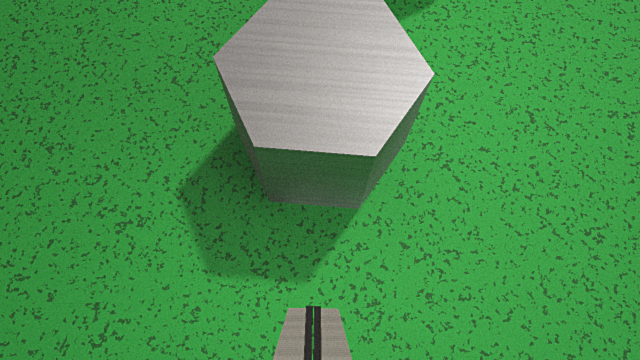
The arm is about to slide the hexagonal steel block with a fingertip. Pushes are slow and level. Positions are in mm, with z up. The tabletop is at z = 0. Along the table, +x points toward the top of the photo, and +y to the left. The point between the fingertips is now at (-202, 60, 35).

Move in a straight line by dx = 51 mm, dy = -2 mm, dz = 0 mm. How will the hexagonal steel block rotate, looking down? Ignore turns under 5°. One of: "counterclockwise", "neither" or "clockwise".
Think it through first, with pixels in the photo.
The push goes from (313, 321) to (321, 125).
In the photo, it goes mostly up.
The center of mass is at (321, 105). Projected to the push's height, it's at (322, 77).
The push's line passes through the center of mass.
Pushing up, through the center of mass, slides it with almost no turn.
Answer: neither
